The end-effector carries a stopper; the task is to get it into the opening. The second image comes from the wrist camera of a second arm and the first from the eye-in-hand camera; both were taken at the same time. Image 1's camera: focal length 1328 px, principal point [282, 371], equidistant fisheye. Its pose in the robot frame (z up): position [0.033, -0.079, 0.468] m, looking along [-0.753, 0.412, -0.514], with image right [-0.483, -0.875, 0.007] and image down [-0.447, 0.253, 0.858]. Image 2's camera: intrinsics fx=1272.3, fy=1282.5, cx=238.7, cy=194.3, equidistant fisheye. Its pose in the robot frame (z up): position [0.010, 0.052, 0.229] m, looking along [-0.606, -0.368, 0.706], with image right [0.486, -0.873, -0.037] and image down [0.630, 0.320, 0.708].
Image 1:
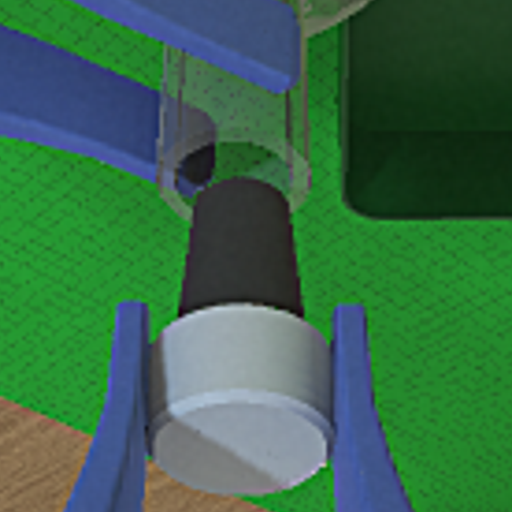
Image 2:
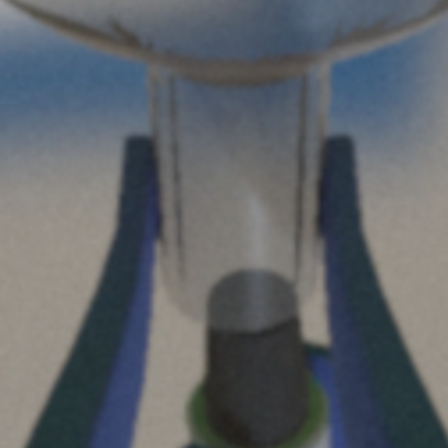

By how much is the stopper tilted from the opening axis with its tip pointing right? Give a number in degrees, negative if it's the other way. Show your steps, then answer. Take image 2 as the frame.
Tip at [252, 301]
30 mm back along its center line: [258, 433]
If it were straight, that would be at [251, 429]
The difference has a component of 6.2 px right
At about 6.47 px/mm, that's 6.2 / 6.47 = 1.0 mm
Its tail end leans asin(1.0 / 30) = 2° that way, so its tip points left
Answer: -2
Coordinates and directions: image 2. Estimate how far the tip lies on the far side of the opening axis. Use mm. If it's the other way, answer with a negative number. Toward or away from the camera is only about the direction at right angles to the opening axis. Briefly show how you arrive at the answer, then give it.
Image 2: tip at [252, 301], opening at [239, 271]
Image 1: tip at [241, 211], opening at [233, 181]
Let g be the gap along the axis, d the offset away from image 2's camera, and s the offset to the right in image 2
s ≈ 1.7 mm
In image 2 it looks 4.1 mm out along the axis: 0.68 g - 0.74 d + 0.01 s = 4.1
In image 1 it looks 3.8 mm out along the axis: 0.75 g + 0.33 d - 0.58 s = 3.8
Solving: g = 6.3 mm, d = 0.2 mm
Answer: +0.2
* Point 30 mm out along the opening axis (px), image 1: [232, 368]
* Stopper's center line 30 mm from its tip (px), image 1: [240, 401]
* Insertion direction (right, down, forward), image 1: [-0.02, -0.83, 0.55]
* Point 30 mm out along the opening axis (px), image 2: [240, 406]
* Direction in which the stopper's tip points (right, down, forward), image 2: [-0.04, -0.73, -0.68]
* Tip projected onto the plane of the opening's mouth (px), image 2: [252, 270]
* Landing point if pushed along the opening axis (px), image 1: [241, 174]
